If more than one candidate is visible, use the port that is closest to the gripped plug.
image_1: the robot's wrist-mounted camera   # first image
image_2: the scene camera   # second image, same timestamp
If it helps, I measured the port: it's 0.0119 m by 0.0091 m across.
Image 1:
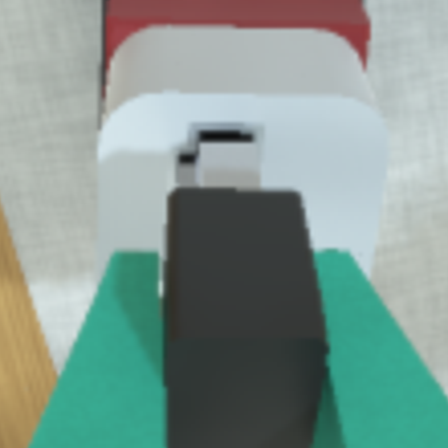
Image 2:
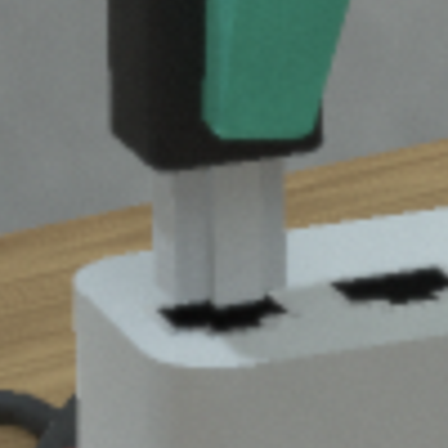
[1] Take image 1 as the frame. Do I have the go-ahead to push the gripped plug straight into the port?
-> Yes. It's lined up and straight, so guide it straight in.
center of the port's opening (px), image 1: (223, 172)
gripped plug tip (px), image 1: (224, 182)
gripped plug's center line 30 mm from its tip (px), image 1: (236, 343)
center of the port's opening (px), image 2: (221, 311)
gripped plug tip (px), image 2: (220, 287)
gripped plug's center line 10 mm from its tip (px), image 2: (218, 191)
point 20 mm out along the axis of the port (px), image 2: (217, 120)
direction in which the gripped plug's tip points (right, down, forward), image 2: [0.01, 0.96, 0.27]
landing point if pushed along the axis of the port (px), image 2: (221, 311)
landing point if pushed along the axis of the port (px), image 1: (223, 171)
